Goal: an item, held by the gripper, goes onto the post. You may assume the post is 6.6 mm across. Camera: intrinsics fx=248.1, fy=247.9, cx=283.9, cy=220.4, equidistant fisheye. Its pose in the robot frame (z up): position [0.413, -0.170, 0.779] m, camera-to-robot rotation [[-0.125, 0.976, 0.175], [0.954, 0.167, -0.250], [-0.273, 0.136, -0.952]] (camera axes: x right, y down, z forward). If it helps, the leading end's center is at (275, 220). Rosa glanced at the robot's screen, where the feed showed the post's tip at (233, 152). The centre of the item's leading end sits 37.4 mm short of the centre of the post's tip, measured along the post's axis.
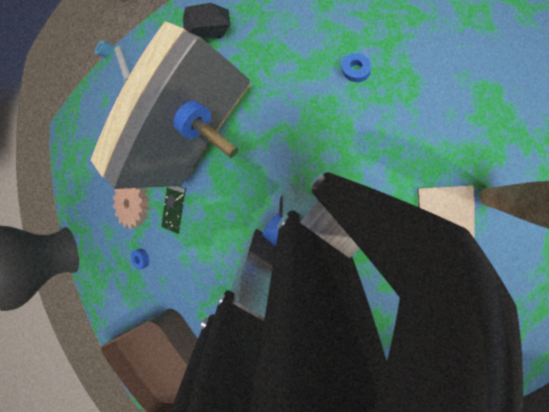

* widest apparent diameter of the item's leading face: 40 px
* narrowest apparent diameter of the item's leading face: 6 px
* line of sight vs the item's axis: 81.2 deg
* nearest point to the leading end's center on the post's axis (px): (289, 198)
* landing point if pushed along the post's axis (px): (224, 175)
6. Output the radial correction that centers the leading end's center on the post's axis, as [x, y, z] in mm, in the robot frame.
[-12.3, 7.4, 6.0]
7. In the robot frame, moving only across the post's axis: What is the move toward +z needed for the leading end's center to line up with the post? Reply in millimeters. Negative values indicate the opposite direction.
6.0
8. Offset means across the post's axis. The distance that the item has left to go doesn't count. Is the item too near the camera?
No
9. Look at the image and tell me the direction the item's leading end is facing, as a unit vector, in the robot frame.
[-0.52, -0.86, 0.00]
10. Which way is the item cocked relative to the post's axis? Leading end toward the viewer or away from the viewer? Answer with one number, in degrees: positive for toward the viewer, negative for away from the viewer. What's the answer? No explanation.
0.0
